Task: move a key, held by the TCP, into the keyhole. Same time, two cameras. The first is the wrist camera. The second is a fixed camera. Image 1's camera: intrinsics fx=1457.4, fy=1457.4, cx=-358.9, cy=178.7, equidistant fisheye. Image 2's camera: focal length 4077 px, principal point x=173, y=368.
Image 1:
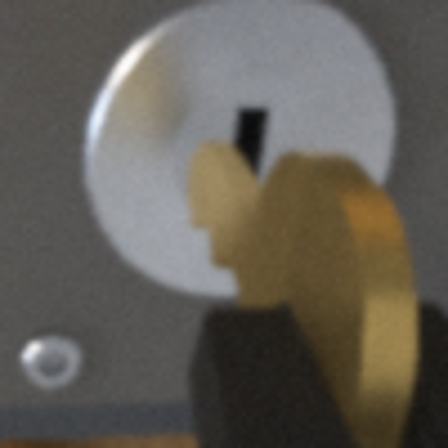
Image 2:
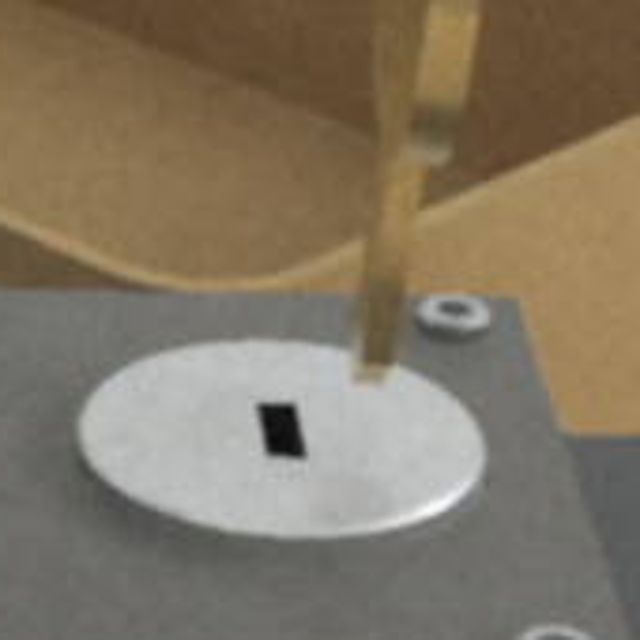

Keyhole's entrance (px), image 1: x=247, y=152
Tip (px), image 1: x=201, y=172
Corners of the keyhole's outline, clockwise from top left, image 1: x=237, y=107, x=269, y=107, x=256, y=196, x=225, y=196
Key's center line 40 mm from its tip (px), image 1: x=360, y=432
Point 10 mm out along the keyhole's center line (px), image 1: x=286, y=204
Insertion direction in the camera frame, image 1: [0.06, -0.42, 0.90]
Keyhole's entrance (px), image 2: x=281, y=430
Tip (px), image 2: x=366, y=375
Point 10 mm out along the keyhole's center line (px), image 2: x=291, y=300
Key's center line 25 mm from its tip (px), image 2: x=416, y=47
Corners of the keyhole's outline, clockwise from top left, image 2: x=255, y=403, x=296, y=403, x=308, y=459, x=266, y=458
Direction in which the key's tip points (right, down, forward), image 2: [-0.11, 0.86, 0.50]
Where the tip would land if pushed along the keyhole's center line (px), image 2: x=361, y=433
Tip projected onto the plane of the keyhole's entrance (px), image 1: x=186, y=149

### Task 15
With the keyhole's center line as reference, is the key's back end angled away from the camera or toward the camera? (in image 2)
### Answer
Toward

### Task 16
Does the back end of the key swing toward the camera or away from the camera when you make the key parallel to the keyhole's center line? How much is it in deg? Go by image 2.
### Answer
Away, 3 degrees

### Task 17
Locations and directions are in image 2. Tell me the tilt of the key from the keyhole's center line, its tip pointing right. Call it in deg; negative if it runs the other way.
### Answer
-3

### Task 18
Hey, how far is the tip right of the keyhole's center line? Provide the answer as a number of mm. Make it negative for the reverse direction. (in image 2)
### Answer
5.5
